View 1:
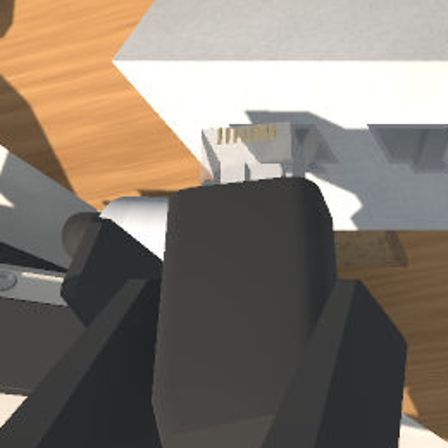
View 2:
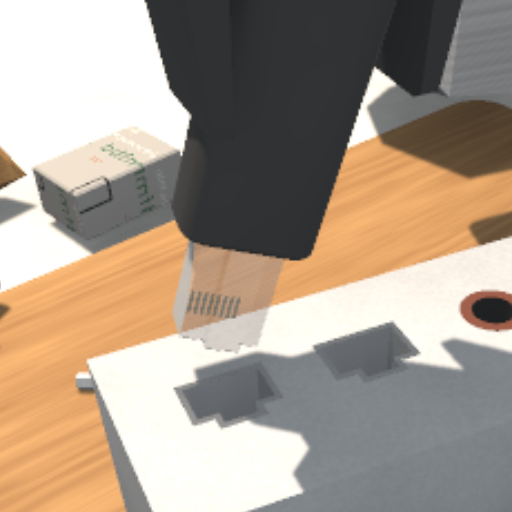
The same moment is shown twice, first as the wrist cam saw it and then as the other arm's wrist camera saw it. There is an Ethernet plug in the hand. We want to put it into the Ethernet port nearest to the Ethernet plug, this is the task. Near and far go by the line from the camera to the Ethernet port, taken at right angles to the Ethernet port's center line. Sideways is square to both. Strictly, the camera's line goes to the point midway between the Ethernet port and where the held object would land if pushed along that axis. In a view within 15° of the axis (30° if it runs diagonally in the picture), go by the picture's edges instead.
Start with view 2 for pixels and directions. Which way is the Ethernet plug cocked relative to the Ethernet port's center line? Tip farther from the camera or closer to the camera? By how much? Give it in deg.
closer, 6 degrees

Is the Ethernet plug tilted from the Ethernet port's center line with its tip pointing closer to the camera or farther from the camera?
closer

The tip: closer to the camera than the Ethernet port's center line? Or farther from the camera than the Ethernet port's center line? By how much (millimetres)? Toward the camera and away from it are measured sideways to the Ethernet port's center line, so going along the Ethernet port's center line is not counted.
farther, 6.6 mm

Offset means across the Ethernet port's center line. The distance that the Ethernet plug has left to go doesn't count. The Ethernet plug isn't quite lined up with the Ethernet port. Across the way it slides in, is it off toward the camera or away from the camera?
away

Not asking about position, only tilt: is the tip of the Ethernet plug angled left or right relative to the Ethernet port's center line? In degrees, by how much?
left, 19 degrees

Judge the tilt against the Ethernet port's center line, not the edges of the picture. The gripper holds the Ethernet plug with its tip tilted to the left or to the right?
The tip is tilted to the left.

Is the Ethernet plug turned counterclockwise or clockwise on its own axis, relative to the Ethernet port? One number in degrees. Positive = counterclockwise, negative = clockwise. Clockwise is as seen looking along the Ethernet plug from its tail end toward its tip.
-10
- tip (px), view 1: (255, 141)
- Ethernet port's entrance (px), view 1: (286, 144)
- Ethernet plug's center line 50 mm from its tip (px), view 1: (256, 416)
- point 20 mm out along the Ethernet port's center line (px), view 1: (241, 237)
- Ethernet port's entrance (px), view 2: (228, 392)
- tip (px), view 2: (214, 330)
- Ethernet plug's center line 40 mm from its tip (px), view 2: (296, 30)
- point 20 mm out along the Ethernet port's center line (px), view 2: (215, 274)
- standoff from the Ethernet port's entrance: 6.3 mm
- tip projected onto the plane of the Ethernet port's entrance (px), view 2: (218, 364)
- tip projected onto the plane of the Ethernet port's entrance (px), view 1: (269, 113)

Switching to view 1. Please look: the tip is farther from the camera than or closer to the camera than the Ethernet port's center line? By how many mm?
closer, 5.4 mm

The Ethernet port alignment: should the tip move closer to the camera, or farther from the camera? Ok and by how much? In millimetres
farther, 5.4 mm

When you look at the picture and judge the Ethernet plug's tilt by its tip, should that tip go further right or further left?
The tip should go further right.

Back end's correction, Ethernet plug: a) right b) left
b
